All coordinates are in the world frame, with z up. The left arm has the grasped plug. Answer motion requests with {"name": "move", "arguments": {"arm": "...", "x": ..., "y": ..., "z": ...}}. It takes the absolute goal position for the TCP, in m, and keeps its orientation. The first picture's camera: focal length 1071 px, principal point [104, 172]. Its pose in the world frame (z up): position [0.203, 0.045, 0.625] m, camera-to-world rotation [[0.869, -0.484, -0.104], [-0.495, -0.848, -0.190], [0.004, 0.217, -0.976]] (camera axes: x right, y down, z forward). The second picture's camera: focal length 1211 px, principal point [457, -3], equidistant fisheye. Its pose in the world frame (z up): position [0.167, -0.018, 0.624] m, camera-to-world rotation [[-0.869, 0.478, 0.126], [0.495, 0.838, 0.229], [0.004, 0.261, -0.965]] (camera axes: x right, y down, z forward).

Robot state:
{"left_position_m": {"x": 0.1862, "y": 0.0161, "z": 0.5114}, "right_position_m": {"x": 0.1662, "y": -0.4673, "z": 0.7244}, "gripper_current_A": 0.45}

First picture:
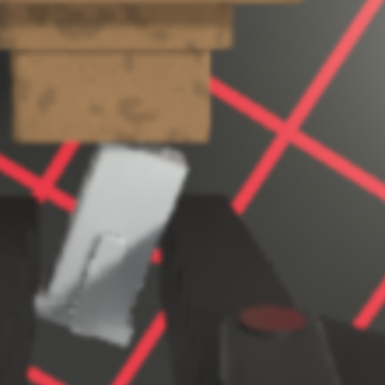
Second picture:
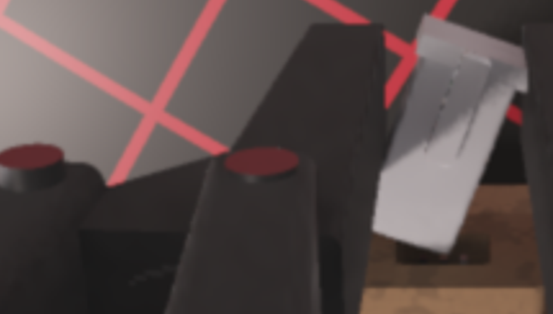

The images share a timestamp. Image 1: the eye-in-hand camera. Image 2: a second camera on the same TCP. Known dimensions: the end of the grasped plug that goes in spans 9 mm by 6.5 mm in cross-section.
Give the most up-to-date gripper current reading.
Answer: 0.45 A
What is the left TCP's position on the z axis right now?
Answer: 0.5114 m
